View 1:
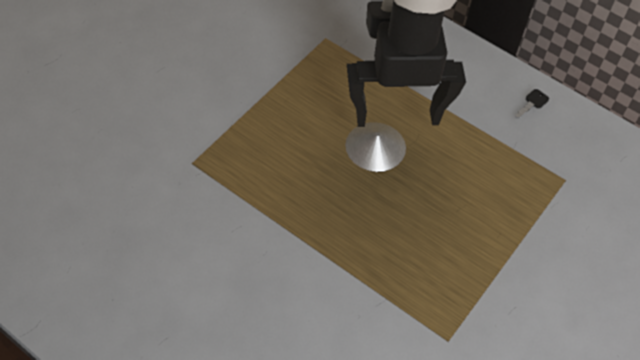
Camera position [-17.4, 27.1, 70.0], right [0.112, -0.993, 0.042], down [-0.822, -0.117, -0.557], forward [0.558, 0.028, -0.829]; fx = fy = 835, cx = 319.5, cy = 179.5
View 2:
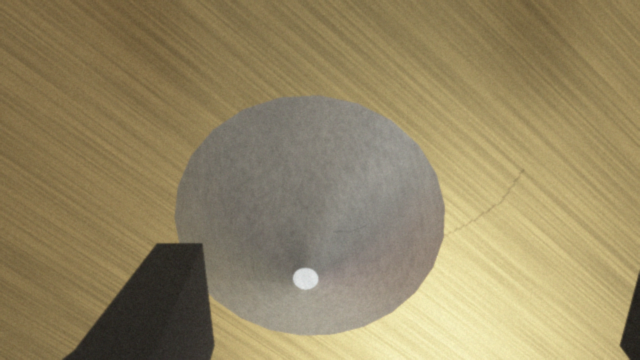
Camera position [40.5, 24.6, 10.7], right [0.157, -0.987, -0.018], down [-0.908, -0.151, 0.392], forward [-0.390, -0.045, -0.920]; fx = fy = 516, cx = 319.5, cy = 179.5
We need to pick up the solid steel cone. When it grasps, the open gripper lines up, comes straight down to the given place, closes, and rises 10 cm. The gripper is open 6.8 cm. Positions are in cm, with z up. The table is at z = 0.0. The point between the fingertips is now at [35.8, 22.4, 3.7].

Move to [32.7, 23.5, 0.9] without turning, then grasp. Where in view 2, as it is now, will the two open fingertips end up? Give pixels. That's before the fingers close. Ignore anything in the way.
[177, 328] and [468, 327]

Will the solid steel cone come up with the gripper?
No.
